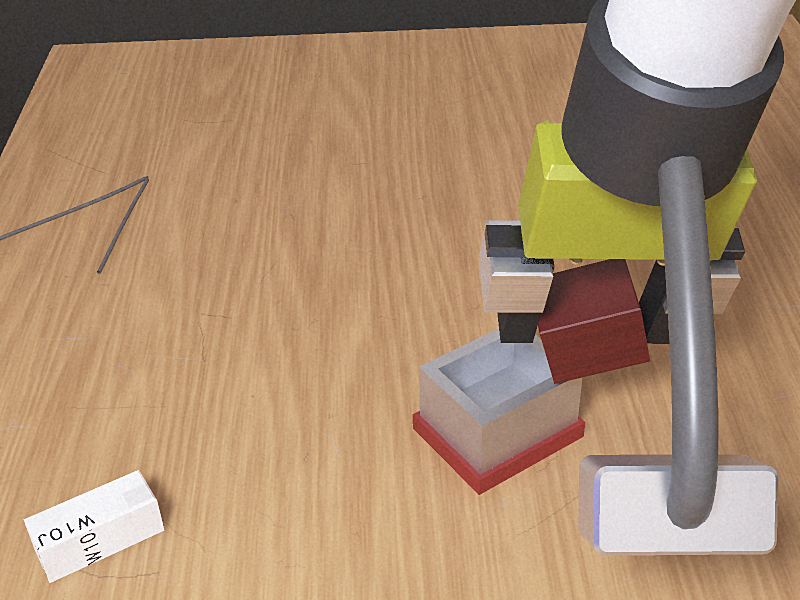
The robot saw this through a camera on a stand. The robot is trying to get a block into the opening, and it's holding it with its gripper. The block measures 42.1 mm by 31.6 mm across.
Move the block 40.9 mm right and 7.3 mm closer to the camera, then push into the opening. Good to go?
No. That move goes the wrong way. Swing the block's rear end 12.8° right and 11.7° farther from the camera, pivoting on its leading end. Roll it 31.3° counterclockwise, as seen from its rear end. Move the block 40.9 mm left and 7.3 mm closer to the camera. Then guide it straight in.
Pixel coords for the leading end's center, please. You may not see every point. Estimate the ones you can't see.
(595, 346)
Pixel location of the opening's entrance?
(500, 369)
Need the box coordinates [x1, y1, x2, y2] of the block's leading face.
[544, 309, 648, 383]
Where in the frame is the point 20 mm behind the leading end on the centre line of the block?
(588, 317)
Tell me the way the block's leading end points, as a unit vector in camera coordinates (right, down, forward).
[0.28, 0.64, 0.72]
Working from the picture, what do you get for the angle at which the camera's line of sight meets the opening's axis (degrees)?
48.0
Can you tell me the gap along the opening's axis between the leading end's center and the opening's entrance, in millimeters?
12.2
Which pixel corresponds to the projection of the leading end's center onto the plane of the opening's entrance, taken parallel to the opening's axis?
(592, 366)
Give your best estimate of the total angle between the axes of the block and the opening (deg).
17.3
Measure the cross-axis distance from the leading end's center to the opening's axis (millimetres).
41.5
